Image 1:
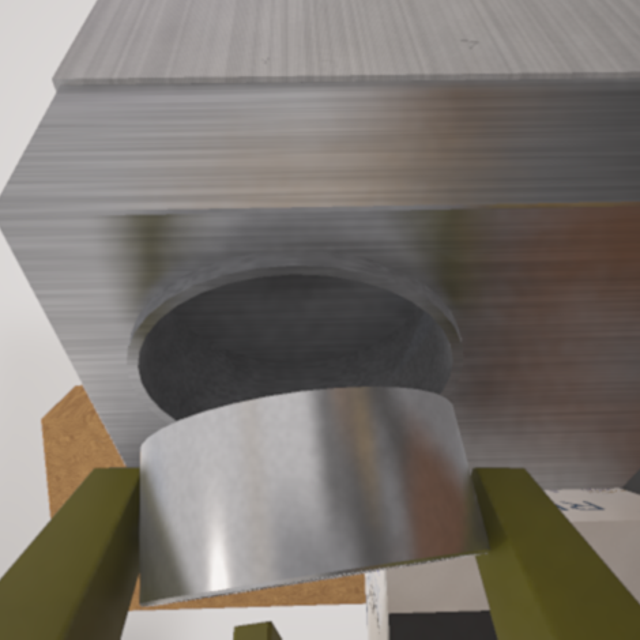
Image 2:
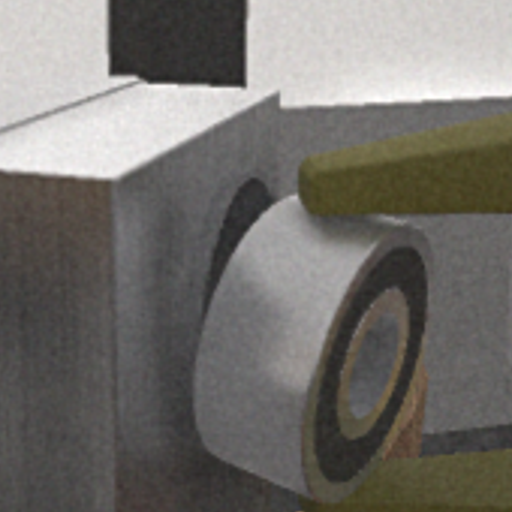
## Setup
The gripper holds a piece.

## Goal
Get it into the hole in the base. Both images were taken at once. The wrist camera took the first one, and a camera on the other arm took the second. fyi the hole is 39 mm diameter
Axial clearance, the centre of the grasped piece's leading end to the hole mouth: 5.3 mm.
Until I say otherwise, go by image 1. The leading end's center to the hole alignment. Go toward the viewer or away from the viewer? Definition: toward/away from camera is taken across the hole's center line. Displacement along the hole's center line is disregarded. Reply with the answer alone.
Toward
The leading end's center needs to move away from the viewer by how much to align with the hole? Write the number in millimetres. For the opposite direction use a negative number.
-5.1
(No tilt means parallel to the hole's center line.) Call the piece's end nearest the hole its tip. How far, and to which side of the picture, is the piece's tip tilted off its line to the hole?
6° to the left
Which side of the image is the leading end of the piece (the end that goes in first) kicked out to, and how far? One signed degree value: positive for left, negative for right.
6°
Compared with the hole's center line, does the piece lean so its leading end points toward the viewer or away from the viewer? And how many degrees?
14 degrees toward
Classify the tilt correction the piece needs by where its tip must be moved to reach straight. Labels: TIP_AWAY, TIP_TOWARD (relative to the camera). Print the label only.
TIP_AWAY
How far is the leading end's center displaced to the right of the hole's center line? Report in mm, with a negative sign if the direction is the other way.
+0.3
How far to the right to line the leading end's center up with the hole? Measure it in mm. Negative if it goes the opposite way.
-0.3
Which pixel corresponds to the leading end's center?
[300, 437]
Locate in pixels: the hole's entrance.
[296, 379]
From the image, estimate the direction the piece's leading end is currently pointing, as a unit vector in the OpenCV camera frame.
[-0.14, -0.86, 0.49]
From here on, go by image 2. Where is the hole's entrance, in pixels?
[244, 310]
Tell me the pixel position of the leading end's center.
[270, 328]
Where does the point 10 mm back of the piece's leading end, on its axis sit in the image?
[335, 350]
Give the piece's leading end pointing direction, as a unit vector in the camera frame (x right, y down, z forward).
[-0.78, -0.23, 0.58]
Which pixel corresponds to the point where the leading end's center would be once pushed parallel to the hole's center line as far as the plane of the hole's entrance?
[234, 323]
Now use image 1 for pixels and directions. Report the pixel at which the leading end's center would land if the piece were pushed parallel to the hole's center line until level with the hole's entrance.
[299, 400]
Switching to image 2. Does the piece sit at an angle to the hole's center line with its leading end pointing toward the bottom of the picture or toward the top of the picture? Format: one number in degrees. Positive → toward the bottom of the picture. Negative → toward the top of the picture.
-11
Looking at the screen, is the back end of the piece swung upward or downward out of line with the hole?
downward
